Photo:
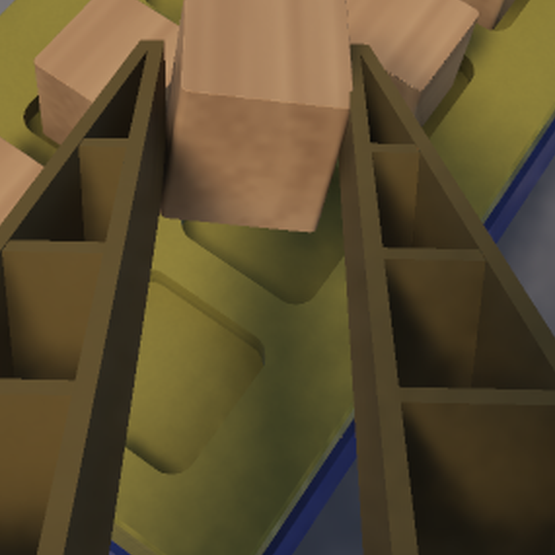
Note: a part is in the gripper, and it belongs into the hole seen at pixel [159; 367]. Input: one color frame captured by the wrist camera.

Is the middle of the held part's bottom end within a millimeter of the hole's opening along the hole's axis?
No

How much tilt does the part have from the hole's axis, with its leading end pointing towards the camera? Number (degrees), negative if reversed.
14

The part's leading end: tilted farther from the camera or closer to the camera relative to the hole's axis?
Closer

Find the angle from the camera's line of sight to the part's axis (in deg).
42°

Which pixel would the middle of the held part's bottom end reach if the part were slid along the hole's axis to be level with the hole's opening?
[221, 301]

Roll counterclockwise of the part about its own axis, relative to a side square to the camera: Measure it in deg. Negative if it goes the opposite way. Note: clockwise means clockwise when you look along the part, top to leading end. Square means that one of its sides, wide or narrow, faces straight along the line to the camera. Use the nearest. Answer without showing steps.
9

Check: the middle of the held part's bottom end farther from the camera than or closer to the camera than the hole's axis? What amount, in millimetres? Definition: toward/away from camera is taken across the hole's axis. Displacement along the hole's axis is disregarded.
Farther, 10.6 mm

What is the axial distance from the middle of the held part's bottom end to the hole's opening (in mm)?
41.1 mm

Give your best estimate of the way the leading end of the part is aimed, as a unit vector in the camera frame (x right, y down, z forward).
[-0.16, 0.70, 0.70]

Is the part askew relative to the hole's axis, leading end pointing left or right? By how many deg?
Left, 4°

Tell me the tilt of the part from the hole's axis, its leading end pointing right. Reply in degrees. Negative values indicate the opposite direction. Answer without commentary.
-4

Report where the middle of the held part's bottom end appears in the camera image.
[239, 166]

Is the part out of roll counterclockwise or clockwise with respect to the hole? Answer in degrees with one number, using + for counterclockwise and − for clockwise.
33

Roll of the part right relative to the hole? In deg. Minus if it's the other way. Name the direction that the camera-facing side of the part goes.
33

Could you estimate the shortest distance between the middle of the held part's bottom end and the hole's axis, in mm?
13.2 mm
